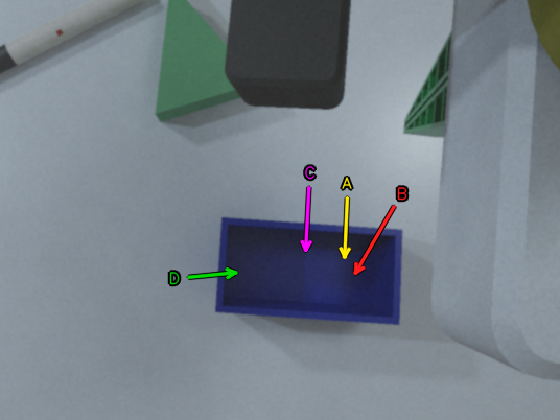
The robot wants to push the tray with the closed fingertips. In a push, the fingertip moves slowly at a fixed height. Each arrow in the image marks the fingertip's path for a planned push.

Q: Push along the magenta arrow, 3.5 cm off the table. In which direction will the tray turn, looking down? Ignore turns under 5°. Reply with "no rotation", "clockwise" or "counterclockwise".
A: no rotation
